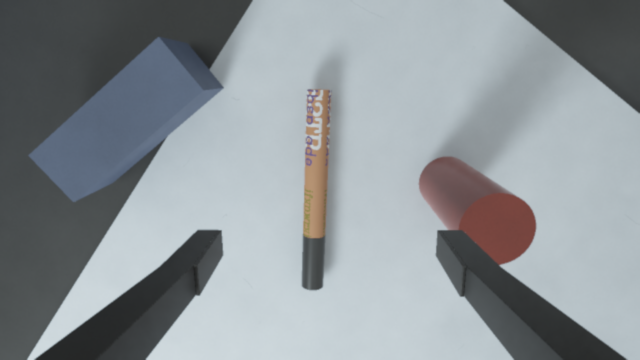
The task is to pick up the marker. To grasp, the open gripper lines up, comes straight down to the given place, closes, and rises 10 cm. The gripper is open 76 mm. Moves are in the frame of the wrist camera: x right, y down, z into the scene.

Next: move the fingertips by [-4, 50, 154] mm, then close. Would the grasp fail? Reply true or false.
false

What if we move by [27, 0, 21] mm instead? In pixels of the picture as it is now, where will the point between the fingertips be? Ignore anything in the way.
[394, 235]

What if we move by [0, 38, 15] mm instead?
[328, 334]
